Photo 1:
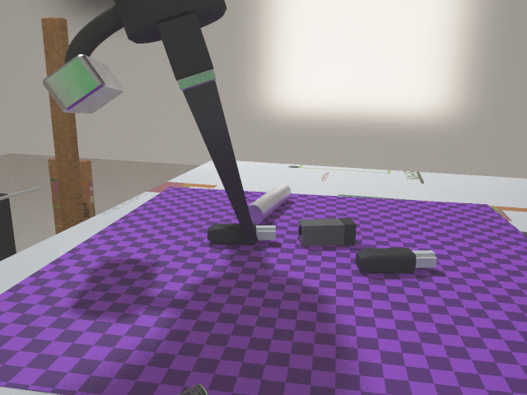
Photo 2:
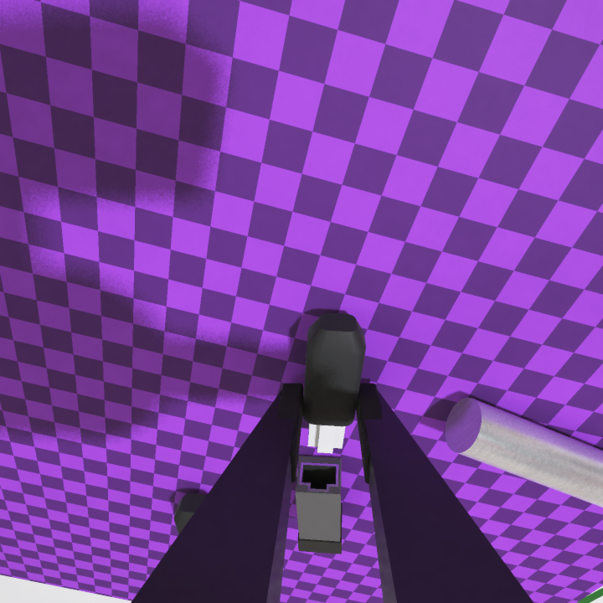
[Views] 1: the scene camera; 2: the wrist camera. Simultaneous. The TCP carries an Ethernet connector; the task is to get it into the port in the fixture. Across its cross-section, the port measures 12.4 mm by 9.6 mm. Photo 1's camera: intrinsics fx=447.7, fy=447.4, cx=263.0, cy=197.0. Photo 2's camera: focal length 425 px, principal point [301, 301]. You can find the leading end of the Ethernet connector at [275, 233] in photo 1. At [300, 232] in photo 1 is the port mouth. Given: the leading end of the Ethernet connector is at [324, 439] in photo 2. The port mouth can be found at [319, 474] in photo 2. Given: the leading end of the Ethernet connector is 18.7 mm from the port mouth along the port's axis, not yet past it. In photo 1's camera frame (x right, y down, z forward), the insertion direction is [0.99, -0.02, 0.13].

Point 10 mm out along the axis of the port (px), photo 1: [287, 232]
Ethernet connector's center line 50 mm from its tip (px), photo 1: [209, 233]
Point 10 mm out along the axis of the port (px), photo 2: [318, 457]
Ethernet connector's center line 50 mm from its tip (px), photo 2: [337, 324]
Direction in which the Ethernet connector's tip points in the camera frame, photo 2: [-0.04, 0.83, 0.56]
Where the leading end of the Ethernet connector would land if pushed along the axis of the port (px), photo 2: [325, 472]
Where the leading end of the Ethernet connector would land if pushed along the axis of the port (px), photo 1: [299, 232]

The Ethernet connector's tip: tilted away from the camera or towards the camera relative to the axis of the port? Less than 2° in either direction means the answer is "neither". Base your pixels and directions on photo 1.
Towards

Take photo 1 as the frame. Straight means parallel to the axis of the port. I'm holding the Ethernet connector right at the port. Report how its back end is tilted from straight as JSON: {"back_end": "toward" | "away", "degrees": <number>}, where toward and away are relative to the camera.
{"back_end": "away", "degrees": 5}

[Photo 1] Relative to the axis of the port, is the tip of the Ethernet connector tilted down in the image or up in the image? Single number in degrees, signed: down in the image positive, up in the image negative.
1

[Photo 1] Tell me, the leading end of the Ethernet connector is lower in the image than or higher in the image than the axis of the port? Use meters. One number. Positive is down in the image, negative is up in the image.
0.0002

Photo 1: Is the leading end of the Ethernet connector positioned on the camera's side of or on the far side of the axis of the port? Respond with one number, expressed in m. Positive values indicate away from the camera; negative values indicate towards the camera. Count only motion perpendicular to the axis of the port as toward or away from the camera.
0.0025
